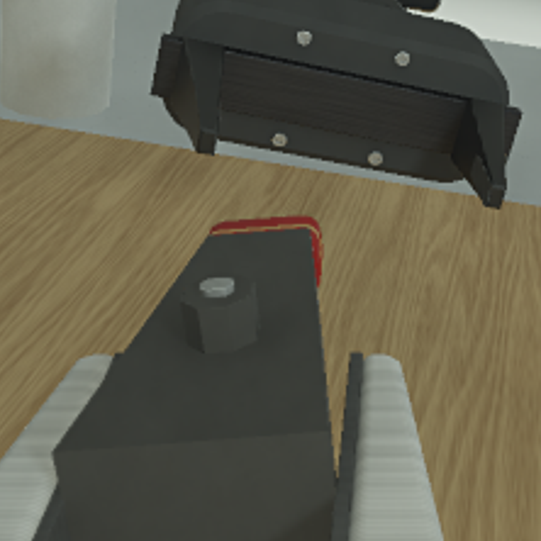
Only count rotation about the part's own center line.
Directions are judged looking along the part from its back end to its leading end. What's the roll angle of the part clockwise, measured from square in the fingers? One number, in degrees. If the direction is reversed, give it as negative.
-4.2

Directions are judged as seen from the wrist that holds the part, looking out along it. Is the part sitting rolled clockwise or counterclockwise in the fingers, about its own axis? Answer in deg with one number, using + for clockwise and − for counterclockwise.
-4.2

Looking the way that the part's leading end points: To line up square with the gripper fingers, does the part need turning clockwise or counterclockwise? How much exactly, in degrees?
Clockwise, 4.2°

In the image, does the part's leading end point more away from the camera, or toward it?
Away
